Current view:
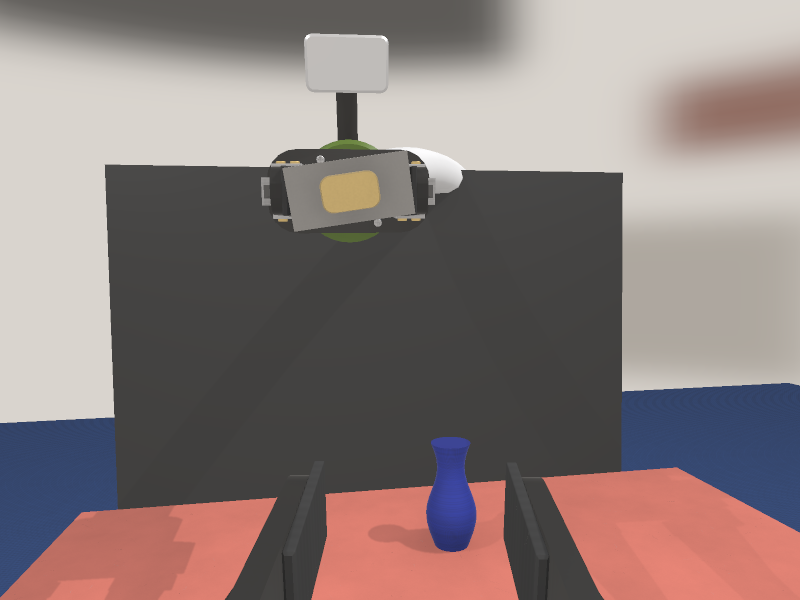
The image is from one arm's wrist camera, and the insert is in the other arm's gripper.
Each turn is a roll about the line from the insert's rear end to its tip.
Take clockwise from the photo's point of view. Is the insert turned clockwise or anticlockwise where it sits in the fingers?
anticlockwise

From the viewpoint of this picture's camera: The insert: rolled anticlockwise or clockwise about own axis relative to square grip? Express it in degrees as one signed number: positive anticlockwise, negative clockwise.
8

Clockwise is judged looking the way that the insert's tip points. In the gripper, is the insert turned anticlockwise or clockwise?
clockwise

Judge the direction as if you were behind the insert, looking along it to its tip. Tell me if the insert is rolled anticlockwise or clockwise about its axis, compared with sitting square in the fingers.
clockwise
